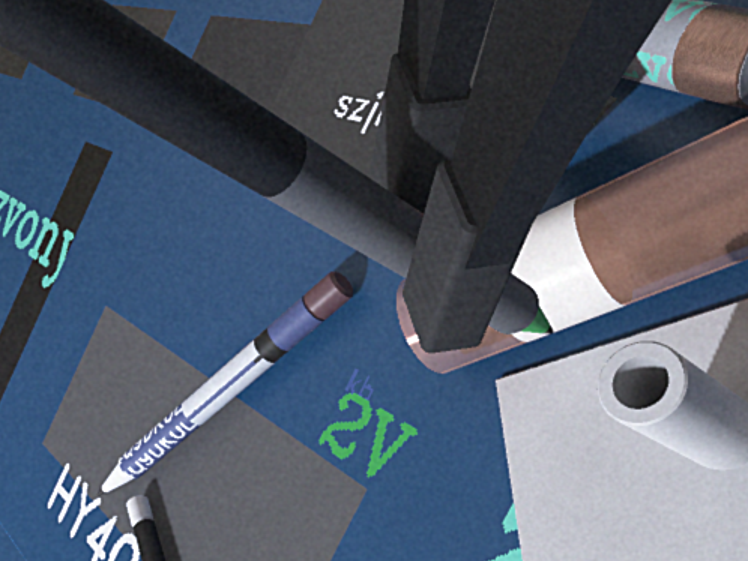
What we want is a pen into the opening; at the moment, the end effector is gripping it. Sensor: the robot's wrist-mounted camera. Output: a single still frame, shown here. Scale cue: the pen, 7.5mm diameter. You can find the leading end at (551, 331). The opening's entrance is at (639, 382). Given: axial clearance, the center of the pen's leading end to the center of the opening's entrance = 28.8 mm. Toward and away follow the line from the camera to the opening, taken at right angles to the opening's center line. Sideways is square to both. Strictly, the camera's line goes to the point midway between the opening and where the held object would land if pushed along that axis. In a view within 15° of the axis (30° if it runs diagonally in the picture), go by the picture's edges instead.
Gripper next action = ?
It's lined up and straight, so push it straight in.
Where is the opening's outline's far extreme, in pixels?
(617, 369)
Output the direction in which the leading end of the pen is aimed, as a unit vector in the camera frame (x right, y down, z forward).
[0.72, 0.27, 0.64]
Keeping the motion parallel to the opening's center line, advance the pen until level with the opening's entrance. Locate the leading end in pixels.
(635, 382)
